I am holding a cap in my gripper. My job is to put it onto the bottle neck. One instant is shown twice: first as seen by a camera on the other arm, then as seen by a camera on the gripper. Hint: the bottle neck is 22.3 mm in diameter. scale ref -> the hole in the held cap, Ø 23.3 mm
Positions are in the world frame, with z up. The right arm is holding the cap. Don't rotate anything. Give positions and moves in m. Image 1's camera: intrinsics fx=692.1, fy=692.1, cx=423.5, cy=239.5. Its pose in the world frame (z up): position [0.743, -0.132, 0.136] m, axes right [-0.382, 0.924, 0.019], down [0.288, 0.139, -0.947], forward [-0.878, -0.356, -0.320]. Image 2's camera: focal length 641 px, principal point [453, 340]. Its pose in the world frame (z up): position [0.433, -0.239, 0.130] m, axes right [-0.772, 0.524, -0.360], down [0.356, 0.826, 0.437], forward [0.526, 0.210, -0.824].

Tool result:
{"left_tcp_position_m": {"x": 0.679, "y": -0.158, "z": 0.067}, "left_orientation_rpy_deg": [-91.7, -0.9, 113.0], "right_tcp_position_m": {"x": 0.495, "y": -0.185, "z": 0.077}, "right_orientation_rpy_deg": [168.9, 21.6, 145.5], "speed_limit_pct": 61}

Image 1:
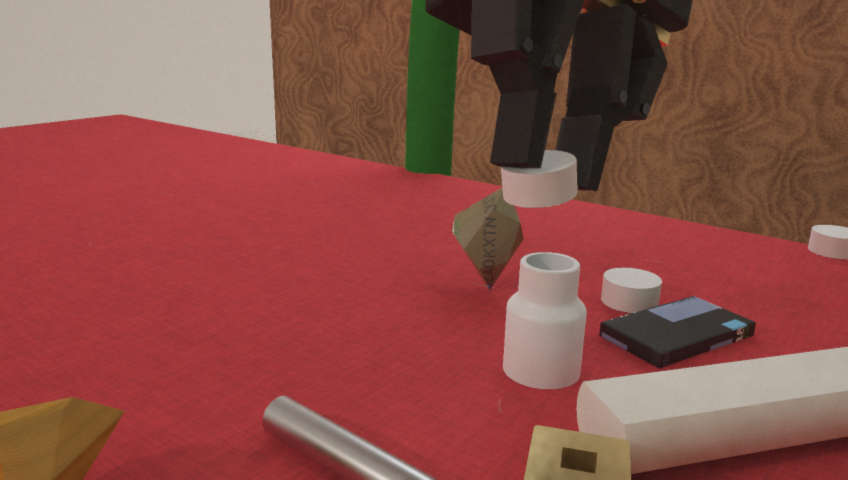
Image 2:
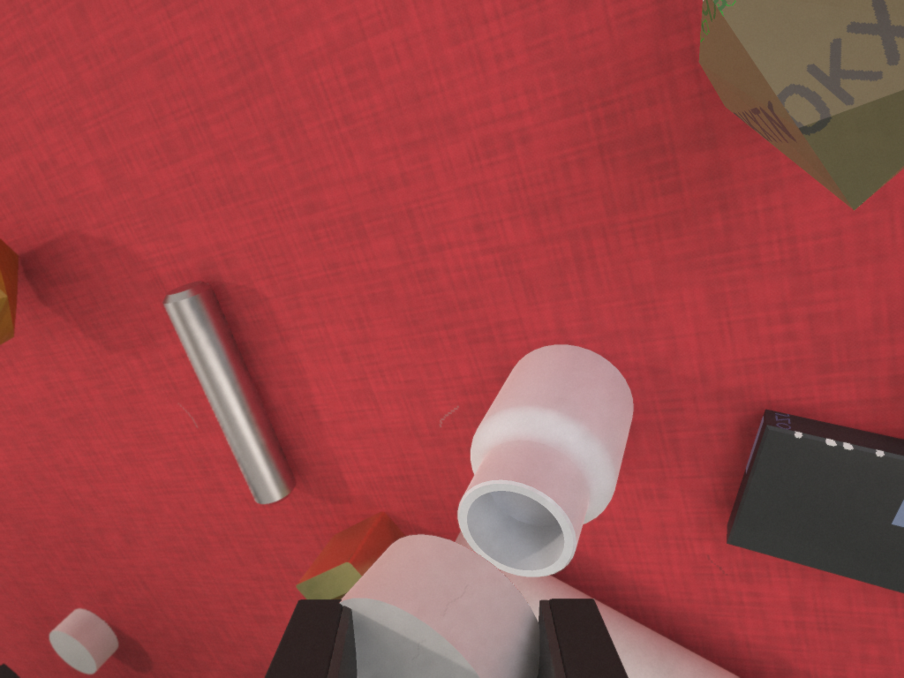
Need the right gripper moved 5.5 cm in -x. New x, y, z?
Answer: {"x": 0.440, "y": -0.185, "z": 0.077}
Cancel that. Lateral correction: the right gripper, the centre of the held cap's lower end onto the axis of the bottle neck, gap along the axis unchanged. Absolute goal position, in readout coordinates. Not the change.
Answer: {"x": 0.498, "y": -0.179, "z": 0.077}
